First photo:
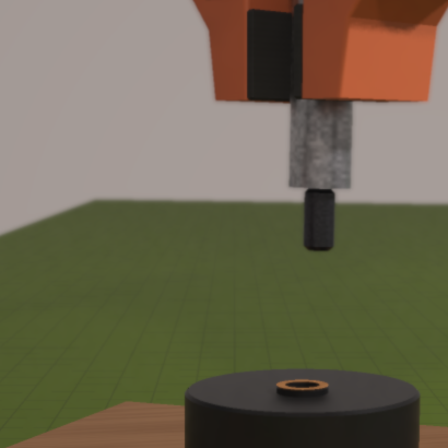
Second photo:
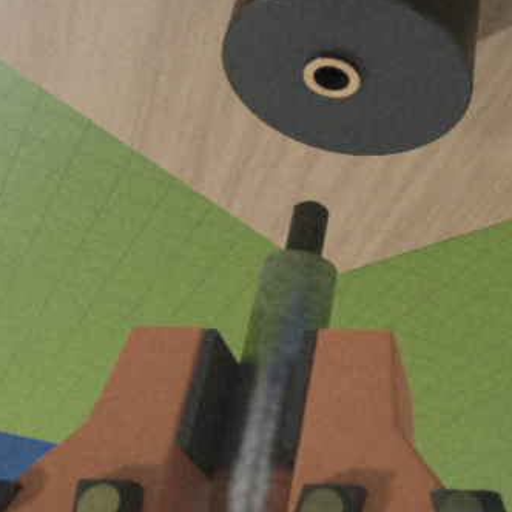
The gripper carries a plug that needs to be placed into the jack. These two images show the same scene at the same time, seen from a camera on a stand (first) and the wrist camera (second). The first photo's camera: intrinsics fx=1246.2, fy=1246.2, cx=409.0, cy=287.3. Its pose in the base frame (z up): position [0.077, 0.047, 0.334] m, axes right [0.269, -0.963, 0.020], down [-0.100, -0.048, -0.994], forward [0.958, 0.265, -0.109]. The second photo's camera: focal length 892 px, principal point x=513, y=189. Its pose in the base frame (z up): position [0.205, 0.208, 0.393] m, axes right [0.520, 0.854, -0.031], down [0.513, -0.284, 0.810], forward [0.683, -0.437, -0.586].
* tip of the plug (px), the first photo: x=318, y=250
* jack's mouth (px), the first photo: x=302, y=384
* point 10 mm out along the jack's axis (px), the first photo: x=302, y=328
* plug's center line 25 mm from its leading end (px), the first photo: x=321, y=107
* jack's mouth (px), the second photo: x=331, y=78
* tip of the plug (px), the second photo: x=312, y=207
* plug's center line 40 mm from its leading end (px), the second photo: x=261, y=467
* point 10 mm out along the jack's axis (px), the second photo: x=322, y=124
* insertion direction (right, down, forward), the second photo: [0.03, -0.81, 0.59]
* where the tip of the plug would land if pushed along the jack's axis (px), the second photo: x=335, y=92
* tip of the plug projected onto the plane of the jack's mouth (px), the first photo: x=317, y=382
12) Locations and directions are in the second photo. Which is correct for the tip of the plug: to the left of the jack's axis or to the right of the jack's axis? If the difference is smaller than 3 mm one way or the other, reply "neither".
neither
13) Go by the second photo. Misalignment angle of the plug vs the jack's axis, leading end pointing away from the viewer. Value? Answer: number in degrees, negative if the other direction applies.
-1
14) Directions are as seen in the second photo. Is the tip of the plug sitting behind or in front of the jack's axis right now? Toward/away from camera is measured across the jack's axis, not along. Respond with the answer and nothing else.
behind
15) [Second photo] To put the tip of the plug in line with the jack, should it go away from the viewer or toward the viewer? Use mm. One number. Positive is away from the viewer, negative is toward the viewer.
-3
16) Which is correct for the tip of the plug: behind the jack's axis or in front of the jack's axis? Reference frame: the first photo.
behind
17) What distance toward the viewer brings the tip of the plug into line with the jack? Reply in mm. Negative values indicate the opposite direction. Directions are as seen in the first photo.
+2
